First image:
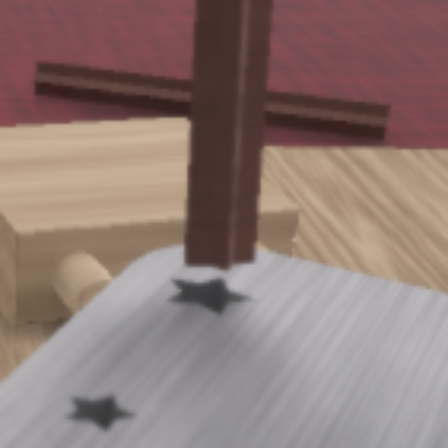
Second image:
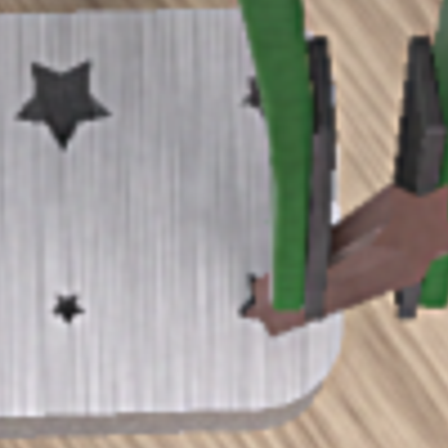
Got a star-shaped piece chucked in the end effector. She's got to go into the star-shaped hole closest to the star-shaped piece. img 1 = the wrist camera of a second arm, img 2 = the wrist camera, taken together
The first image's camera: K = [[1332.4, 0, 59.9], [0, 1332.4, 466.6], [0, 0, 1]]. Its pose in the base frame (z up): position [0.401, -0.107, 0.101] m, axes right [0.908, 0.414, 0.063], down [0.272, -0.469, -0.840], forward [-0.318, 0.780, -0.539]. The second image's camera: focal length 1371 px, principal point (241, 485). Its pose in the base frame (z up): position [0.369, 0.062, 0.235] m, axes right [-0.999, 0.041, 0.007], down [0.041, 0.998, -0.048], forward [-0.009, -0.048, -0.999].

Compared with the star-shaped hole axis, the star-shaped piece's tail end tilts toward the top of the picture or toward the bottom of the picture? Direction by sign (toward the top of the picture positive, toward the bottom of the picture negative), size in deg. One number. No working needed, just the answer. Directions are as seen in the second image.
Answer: -6
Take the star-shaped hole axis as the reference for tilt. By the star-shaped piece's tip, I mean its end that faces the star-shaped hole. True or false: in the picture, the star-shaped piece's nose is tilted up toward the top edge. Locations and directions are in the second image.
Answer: True
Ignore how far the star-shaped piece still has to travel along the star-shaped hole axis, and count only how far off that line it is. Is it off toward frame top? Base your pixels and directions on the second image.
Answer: No
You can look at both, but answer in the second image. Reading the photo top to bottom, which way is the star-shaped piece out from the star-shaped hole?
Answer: Toward the bottom
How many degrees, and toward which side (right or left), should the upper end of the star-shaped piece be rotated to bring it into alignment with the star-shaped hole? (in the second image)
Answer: 7° to the left
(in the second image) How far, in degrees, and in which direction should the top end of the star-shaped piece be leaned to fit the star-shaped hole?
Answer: 7° to the left
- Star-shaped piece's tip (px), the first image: (216, 261)
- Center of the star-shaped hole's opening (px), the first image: (206, 294)
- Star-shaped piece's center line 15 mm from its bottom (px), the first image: (223, 125)
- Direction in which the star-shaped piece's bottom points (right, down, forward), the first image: [-0.01, 0.91, 0.42]
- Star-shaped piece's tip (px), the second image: (270, 307)
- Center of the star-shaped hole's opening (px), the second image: (270, 301)
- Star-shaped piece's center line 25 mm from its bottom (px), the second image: (299, 292)
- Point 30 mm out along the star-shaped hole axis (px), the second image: (277, 257)
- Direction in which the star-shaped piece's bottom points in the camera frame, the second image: [-0.12, -0.05, 0.99]
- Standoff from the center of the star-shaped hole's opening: 0.0035 m
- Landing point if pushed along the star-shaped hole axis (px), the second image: (270, 312)
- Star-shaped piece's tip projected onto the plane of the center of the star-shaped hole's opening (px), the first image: (212, 289)
